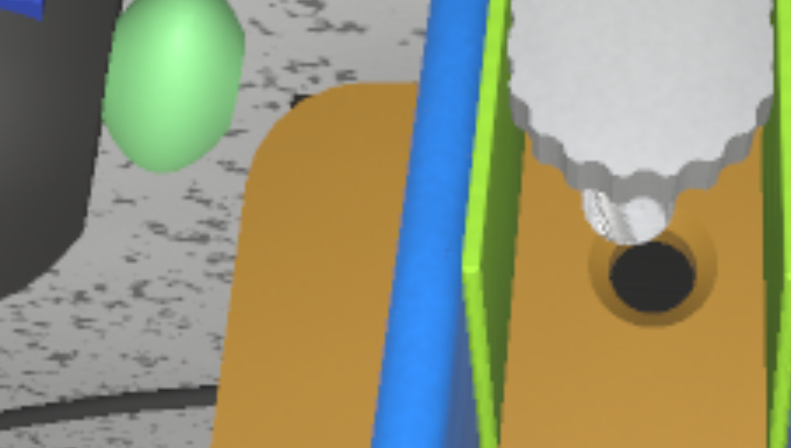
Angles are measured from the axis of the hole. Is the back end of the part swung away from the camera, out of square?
No
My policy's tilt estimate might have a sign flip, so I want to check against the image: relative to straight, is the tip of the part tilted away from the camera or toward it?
The tip is tilted away from the camera.
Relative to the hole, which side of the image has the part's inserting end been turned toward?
Left
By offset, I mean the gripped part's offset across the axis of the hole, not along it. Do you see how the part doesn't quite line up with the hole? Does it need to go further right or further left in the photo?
It needs to go further right.
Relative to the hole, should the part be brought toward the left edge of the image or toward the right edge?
It should be brought toward the right edge.
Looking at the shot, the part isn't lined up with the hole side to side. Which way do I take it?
Right
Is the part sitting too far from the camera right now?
No
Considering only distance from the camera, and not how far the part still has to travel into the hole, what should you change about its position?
Move it farther from the camera
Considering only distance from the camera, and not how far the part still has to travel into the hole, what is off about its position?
It is too close to the camera
